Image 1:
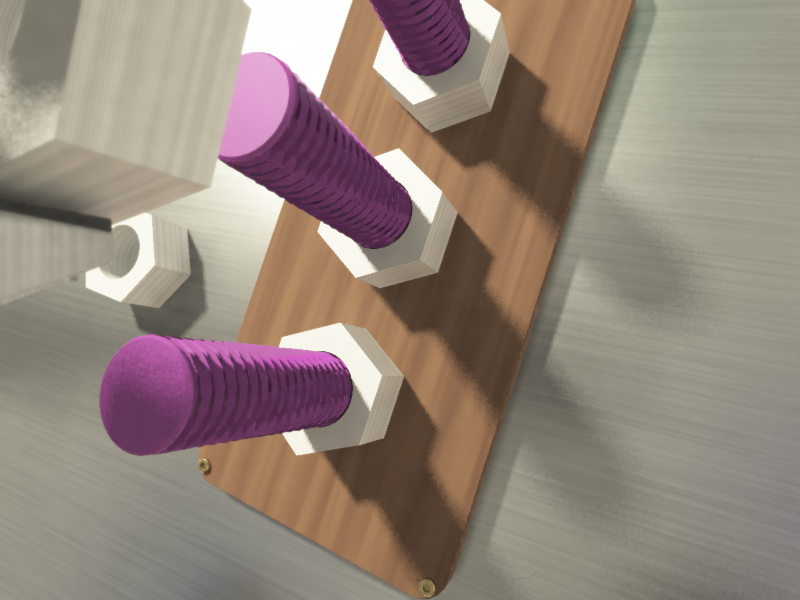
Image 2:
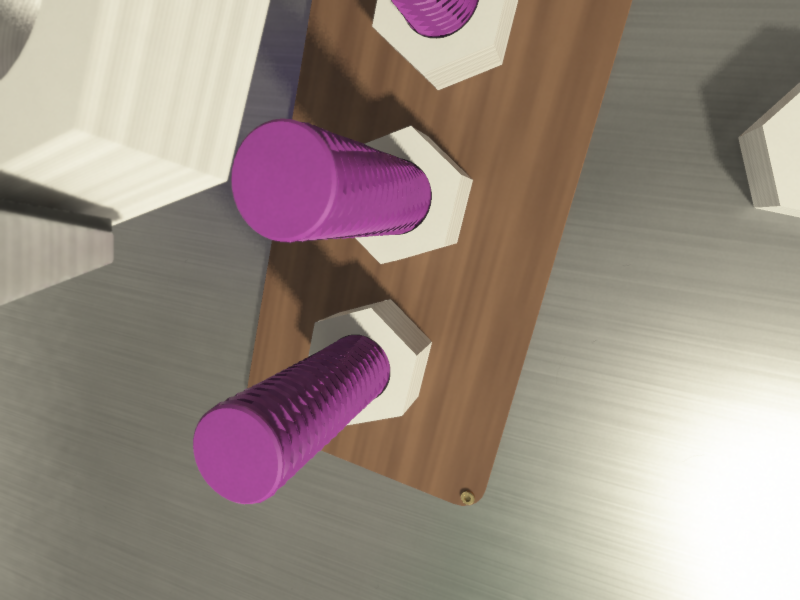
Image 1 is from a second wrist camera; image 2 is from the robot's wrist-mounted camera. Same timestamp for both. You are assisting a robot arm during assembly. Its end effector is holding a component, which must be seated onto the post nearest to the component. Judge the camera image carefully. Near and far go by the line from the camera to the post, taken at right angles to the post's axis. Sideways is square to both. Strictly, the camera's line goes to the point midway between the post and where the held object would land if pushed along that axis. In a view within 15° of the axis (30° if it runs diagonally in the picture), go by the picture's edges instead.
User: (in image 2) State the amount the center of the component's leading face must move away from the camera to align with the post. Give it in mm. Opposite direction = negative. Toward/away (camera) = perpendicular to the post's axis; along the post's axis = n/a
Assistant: -7.3
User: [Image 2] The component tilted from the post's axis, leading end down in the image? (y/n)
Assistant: yes
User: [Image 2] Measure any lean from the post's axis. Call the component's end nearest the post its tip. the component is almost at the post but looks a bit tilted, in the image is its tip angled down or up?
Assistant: its tip is angled down.
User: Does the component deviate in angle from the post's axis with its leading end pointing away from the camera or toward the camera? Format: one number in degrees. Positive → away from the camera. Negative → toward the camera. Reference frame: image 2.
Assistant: -4
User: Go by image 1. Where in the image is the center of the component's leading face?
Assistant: (121, 79)
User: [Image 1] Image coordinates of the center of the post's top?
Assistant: (241, 104)
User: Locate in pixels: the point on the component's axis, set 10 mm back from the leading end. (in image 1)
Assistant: (48, 43)
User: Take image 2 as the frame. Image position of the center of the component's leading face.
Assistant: (134, 72)
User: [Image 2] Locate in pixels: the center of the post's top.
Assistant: (280, 180)
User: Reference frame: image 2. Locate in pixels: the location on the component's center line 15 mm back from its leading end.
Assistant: (18, 11)
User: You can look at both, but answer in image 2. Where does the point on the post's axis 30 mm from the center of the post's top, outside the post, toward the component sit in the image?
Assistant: (160, 164)
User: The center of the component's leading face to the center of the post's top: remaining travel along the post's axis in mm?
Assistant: 28.7 mm
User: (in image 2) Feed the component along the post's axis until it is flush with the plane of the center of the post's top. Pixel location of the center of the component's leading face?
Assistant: (257, 114)
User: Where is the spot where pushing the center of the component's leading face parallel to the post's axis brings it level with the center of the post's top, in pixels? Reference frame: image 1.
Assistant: (251, 163)
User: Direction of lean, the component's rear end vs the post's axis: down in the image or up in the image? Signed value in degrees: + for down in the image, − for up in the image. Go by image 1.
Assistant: 6
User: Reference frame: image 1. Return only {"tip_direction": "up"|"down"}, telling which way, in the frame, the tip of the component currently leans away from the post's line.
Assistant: {"tip_direction": "up"}
